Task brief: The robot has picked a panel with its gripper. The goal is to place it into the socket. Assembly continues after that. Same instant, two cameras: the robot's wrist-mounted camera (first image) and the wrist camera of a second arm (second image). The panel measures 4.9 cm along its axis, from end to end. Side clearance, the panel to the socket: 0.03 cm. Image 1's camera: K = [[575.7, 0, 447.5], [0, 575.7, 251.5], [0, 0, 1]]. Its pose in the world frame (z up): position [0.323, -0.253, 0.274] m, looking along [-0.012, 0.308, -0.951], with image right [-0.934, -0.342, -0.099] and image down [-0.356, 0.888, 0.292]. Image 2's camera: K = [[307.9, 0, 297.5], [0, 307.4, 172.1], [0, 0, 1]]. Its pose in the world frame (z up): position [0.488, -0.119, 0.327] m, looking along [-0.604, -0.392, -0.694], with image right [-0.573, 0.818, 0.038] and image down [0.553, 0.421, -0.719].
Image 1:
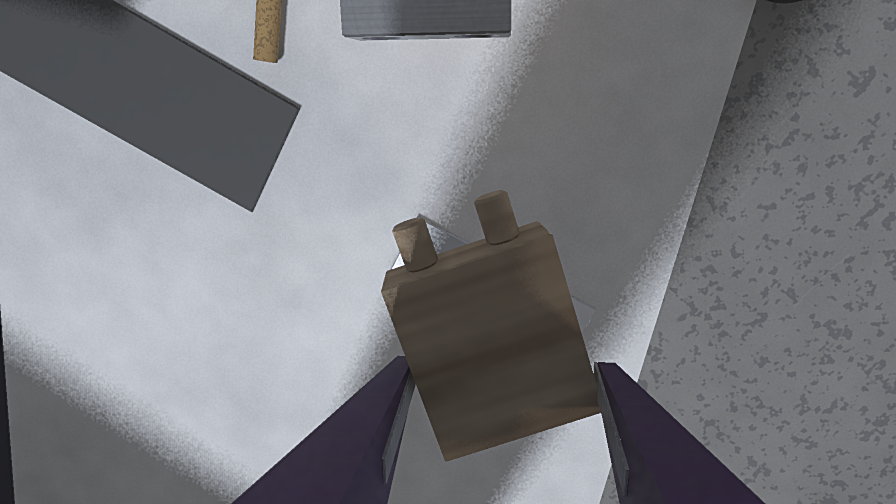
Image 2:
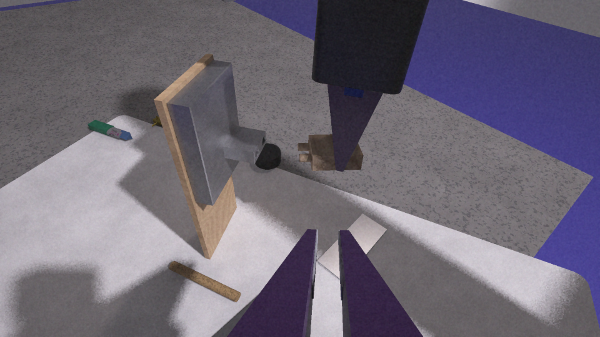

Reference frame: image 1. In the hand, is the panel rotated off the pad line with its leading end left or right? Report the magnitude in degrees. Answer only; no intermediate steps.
left, 18°
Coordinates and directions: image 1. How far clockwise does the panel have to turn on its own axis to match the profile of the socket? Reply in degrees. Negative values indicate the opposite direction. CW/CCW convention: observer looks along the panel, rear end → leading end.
-8
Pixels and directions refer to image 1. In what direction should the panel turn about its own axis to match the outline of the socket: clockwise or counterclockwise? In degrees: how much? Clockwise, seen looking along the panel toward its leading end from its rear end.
counterclockwise, 8°
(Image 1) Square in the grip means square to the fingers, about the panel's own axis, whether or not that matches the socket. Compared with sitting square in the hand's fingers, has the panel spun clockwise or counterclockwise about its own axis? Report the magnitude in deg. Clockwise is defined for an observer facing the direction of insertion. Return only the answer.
clockwise, 8°
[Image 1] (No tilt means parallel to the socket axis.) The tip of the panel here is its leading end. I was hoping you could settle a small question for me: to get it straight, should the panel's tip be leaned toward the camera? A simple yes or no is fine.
Yes
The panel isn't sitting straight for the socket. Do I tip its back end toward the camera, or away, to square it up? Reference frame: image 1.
Away
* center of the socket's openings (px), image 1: (430, 37)
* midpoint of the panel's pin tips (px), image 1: (448, 208)
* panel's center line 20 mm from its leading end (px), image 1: (478, 299)
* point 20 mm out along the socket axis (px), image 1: (432, 148)
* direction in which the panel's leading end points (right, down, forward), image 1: [-0.31, -0.92, -0.23]
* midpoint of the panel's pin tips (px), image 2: (298, 152)
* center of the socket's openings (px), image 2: (260, 147)
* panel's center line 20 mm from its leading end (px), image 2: (322, 151)
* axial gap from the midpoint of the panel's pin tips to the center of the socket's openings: 32 mm
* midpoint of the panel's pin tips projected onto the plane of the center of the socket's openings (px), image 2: (261, 145)
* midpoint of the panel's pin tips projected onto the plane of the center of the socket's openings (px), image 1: (445, 37)
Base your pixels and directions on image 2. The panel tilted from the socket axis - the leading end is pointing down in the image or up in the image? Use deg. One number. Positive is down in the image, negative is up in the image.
+12
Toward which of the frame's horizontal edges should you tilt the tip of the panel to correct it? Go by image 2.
Toward the top edge
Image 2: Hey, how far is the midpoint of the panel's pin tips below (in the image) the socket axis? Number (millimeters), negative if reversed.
-2
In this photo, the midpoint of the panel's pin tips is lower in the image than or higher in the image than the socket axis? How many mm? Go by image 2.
higher, 2 mm
